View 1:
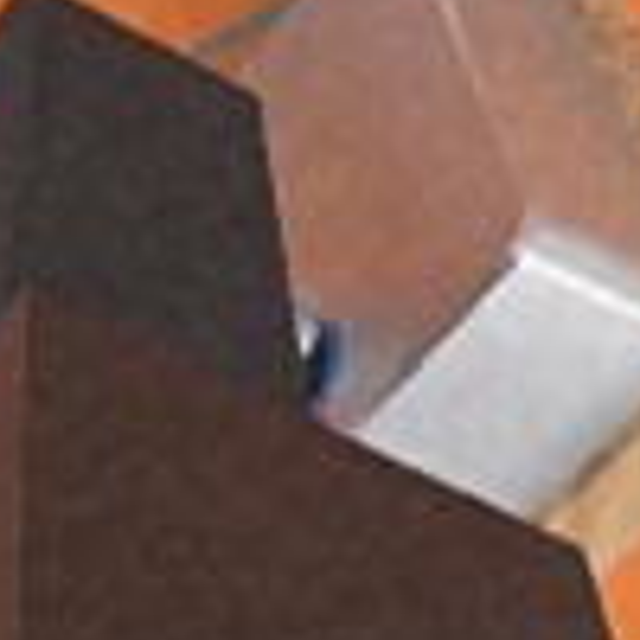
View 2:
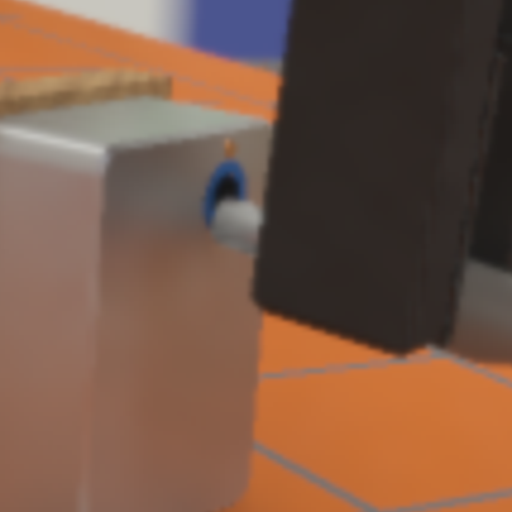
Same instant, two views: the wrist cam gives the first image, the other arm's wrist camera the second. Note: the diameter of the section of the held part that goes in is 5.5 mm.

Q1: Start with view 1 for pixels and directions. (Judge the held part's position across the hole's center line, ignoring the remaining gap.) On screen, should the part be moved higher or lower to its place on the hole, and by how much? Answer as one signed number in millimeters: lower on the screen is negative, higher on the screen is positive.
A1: -3 mm

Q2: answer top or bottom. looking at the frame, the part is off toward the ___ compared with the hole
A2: top
